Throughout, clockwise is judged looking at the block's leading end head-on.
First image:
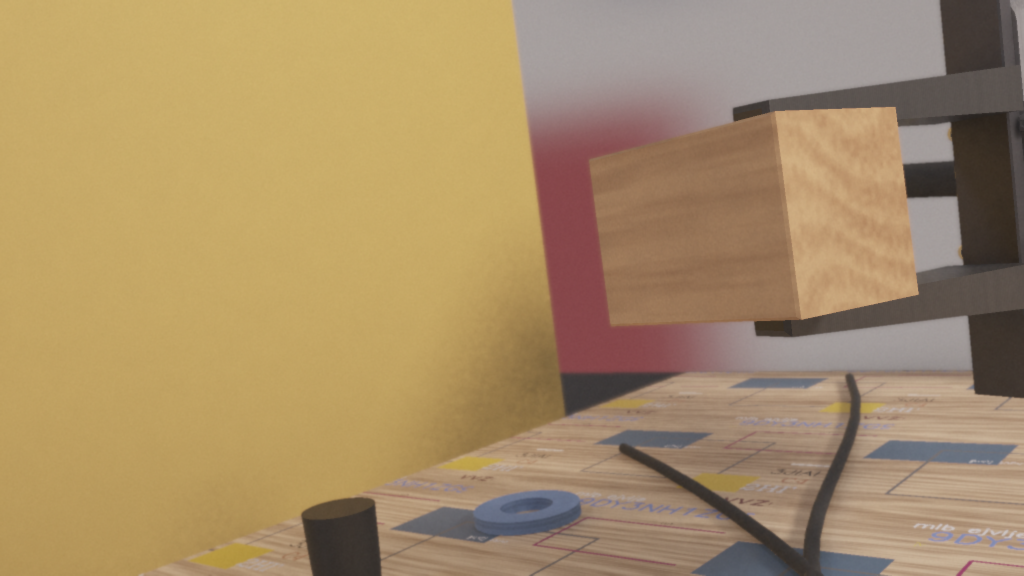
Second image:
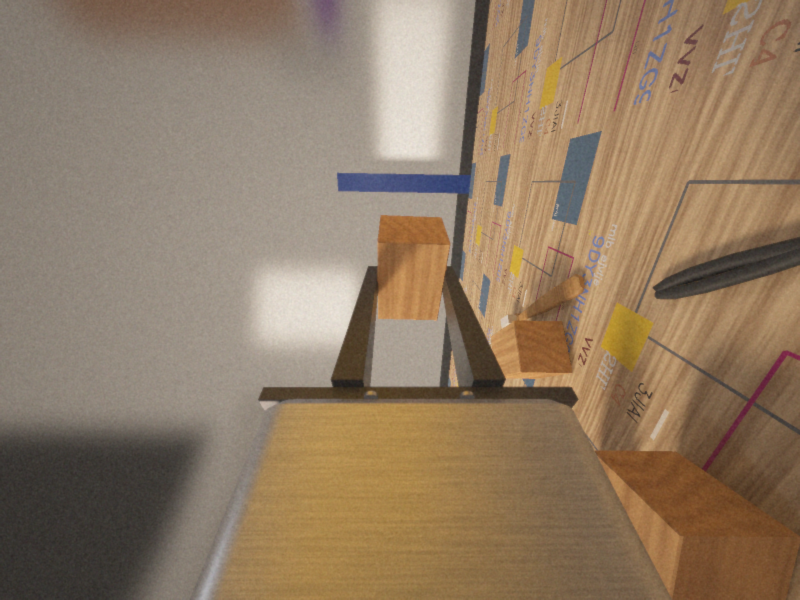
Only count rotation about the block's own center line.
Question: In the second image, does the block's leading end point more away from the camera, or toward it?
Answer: Away

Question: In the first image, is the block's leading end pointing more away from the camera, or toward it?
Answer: Toward

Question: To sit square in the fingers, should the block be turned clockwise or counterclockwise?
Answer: Clockwise
